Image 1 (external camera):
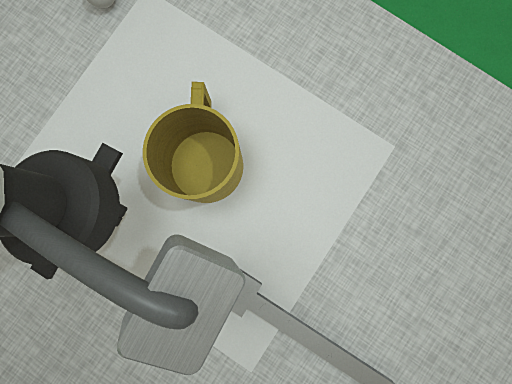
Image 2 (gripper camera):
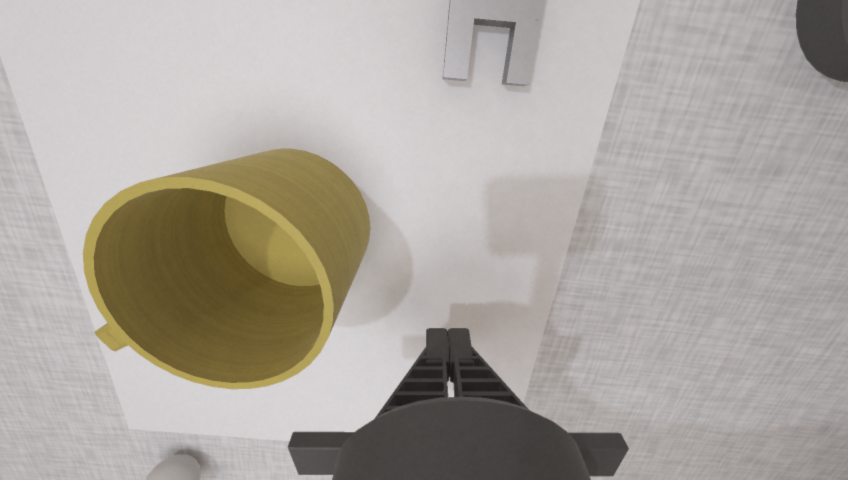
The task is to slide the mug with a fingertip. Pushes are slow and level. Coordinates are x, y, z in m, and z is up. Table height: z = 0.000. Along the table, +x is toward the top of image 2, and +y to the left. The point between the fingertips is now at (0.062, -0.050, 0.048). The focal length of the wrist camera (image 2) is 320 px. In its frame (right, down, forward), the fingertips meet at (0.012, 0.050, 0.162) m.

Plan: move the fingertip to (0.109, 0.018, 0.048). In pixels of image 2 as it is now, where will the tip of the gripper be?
(298, 252)

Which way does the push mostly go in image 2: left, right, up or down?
left

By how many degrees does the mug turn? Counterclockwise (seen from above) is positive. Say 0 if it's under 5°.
18

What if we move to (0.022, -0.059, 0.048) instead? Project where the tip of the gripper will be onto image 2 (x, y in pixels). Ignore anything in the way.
(461, 396)

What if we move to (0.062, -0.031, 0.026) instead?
(409, 311)
